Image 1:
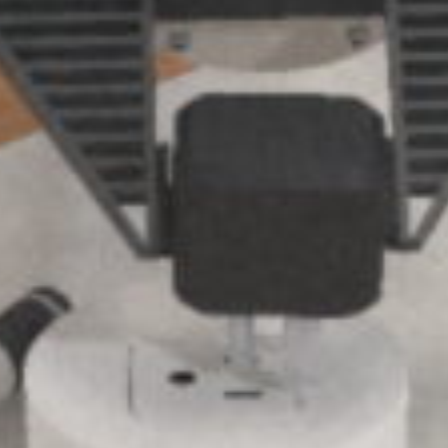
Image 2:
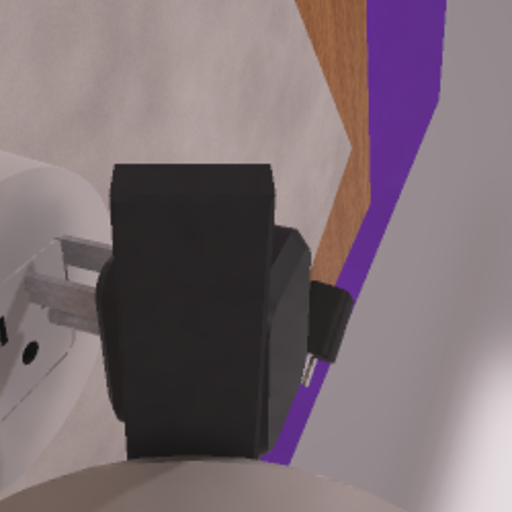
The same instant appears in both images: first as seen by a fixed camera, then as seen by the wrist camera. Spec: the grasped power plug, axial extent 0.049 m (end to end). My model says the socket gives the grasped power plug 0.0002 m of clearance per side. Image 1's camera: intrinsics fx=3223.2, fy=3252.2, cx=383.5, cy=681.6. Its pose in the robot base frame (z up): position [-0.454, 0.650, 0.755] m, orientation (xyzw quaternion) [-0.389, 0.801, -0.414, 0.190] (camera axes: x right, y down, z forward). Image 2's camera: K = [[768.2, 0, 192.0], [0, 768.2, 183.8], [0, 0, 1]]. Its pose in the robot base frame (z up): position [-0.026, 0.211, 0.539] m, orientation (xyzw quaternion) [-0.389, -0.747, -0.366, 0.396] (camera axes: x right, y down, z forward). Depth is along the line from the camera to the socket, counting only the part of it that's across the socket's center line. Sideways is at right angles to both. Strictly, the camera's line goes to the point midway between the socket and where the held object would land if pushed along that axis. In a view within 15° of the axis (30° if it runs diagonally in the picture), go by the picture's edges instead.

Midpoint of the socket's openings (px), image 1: (214, 377)
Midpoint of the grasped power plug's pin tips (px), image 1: (272, 363)
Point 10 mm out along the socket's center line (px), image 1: (213, 329)
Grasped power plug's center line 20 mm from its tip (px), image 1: (276, 272)
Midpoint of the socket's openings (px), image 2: (26, 331)
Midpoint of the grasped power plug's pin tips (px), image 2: (48, 287)
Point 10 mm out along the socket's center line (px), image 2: (66, 347)
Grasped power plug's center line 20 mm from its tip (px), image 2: (139, 310)
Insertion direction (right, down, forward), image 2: [-0.88, -0.24, 0.42]
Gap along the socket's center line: 4.6 mm
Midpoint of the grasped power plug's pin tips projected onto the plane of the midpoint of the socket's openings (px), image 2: (30, 281)
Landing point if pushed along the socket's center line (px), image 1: (272, 385)

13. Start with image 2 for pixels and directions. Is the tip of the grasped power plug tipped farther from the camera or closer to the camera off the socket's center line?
Closer

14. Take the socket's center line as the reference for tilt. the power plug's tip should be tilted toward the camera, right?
no

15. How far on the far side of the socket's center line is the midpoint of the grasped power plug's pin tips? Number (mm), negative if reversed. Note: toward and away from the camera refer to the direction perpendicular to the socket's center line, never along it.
-6.0

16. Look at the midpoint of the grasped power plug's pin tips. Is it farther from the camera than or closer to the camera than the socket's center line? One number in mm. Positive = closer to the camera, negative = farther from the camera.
6.0

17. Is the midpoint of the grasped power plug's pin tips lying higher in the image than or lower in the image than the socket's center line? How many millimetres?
9.5 mm higher

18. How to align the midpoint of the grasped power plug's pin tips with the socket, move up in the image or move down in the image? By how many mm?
9.5 mm down

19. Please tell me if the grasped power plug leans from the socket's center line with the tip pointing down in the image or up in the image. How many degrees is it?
5° down

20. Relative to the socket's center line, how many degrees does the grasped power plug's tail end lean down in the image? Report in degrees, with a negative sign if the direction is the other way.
-5

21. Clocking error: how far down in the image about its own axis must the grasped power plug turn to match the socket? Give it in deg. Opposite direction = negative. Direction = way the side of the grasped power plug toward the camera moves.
0

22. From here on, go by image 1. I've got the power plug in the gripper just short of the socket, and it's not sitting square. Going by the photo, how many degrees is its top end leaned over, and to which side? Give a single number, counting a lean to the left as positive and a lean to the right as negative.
-2°

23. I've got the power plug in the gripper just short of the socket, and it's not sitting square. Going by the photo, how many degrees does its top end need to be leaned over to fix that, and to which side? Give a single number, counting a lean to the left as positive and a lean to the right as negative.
2°

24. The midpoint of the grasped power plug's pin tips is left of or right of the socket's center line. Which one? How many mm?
10.8 mm right

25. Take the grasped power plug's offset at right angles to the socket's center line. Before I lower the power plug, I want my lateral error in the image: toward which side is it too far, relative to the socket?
The right.
